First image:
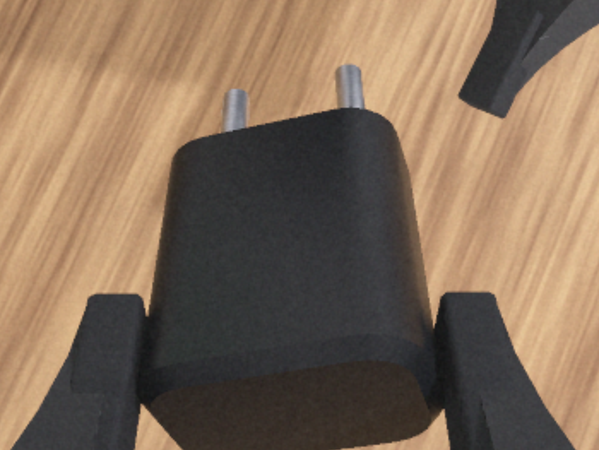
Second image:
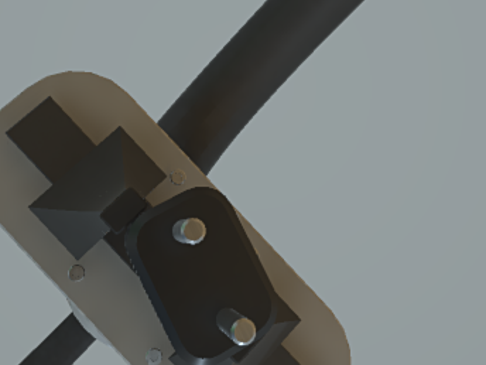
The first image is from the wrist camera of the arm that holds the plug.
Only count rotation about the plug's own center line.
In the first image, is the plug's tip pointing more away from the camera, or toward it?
away
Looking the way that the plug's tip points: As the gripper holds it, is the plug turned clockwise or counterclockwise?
counterclockwise
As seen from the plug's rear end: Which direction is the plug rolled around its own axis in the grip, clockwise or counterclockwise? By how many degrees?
counterclockwise, 16°
